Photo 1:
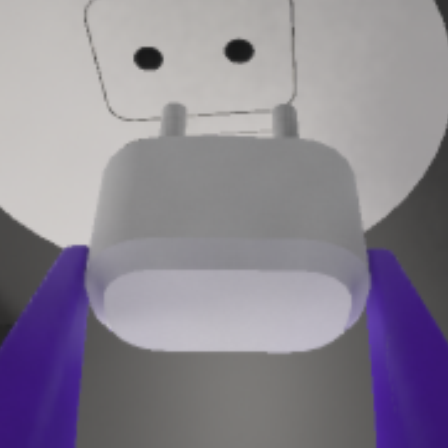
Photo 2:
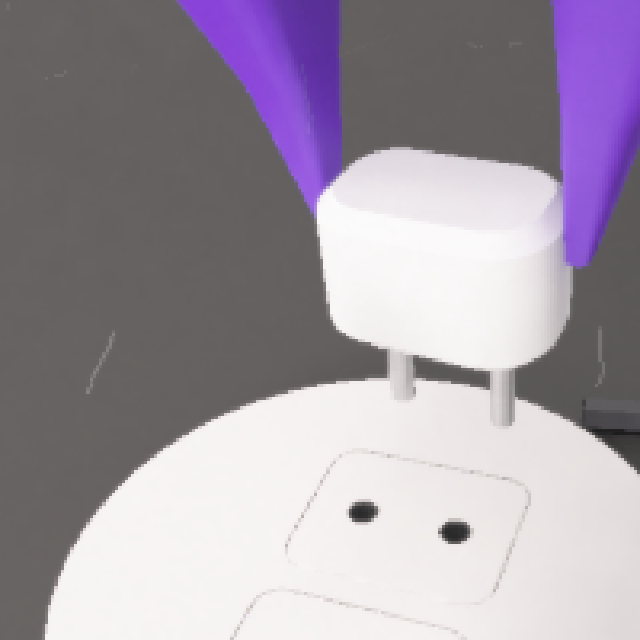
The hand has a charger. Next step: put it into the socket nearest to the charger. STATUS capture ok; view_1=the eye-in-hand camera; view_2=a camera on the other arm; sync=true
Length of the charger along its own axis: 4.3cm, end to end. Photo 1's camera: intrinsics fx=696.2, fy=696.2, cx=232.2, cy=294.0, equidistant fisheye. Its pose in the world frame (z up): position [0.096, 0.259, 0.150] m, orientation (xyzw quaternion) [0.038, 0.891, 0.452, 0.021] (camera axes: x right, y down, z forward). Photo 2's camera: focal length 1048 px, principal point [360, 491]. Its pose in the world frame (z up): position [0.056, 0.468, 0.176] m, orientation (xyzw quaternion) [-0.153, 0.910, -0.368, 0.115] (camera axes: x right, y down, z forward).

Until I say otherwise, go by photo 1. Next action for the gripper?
Roll the charger 5.7° counterclockwise, as seen from its rear end. Move the charger 7.3 mm left and 6.4 mm away from the camera. Then push it straight in.
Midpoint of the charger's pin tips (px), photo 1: [229, 110]
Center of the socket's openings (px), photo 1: [193, 54]
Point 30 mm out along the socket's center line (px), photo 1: [186, 149]
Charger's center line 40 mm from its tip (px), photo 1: [227, 296]
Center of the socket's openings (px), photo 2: [408, 521]
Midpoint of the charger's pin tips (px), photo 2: [452, 408]
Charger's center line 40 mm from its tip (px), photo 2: [442, 205]
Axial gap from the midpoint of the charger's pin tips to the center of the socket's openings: 26.3 mm
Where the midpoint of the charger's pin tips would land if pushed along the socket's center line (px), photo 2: [456, 511]
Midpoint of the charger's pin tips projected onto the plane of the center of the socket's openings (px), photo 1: [230, 30]
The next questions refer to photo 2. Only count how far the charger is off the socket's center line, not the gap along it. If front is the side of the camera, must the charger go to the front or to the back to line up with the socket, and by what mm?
To the front, 1.9 mm.
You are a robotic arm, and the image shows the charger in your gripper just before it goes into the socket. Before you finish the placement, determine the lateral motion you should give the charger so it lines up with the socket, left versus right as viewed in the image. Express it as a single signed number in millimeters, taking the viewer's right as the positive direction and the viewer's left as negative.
-9.5 mm
